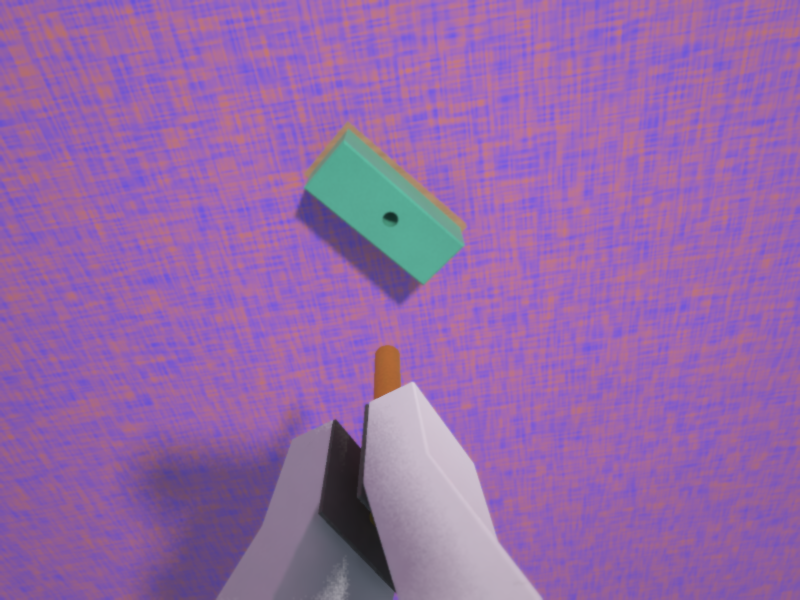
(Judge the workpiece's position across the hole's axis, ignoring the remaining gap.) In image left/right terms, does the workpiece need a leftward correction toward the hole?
Yes
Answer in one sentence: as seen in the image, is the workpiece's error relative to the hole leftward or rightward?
Its error is rightward.
